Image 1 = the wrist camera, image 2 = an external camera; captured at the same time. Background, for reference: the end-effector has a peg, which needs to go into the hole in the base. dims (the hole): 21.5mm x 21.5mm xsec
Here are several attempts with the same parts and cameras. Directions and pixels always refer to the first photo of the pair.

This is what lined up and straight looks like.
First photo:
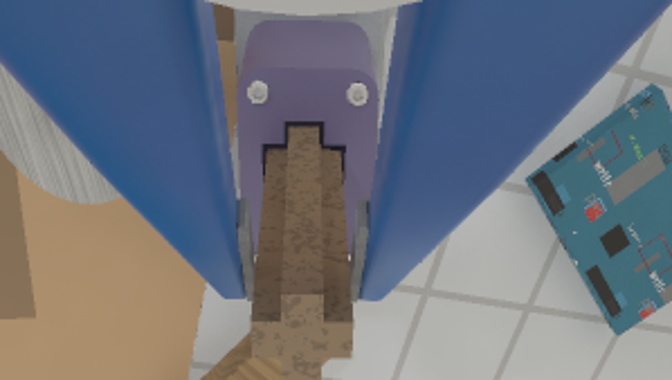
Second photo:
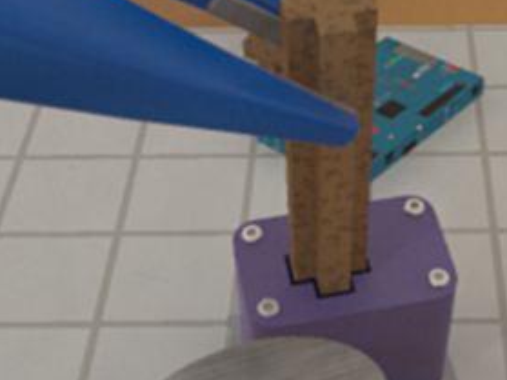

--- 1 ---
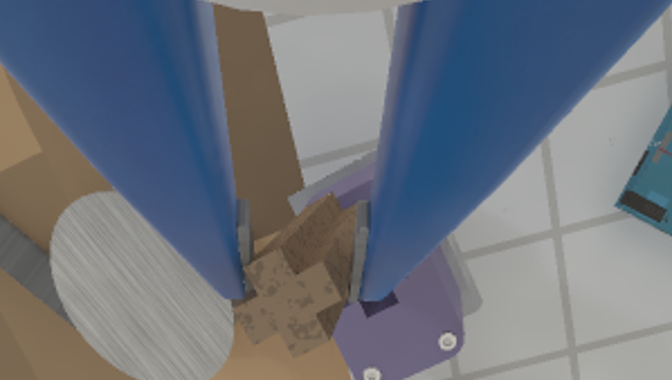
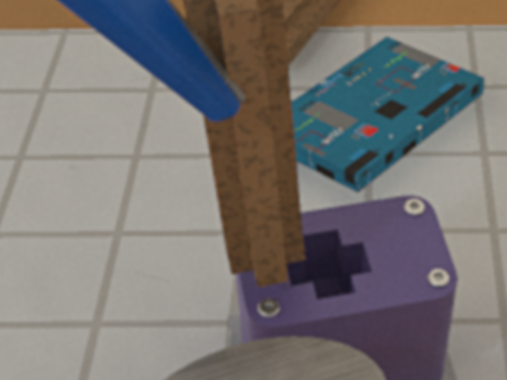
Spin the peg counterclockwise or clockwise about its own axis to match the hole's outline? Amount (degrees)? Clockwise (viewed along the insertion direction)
Clockwise, 1°
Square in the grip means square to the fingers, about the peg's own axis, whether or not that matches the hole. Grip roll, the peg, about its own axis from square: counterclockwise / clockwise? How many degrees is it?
Counterclockwise, 30°
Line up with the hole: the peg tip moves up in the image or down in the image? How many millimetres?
Down, 14.2 mm

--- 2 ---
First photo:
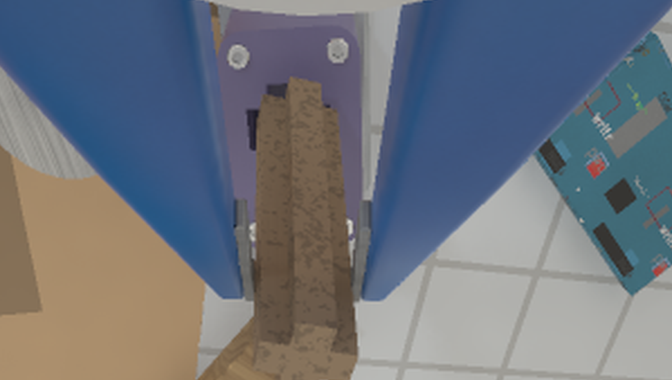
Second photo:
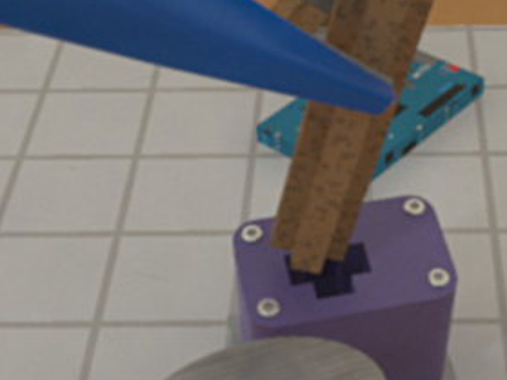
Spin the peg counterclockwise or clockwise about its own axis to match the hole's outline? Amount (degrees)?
Counterclockwise, 16°
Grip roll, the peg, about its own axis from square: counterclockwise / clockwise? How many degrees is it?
Clockwise, 12°
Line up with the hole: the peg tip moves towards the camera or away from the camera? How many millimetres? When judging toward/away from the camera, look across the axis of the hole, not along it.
Away, 5.0 mm
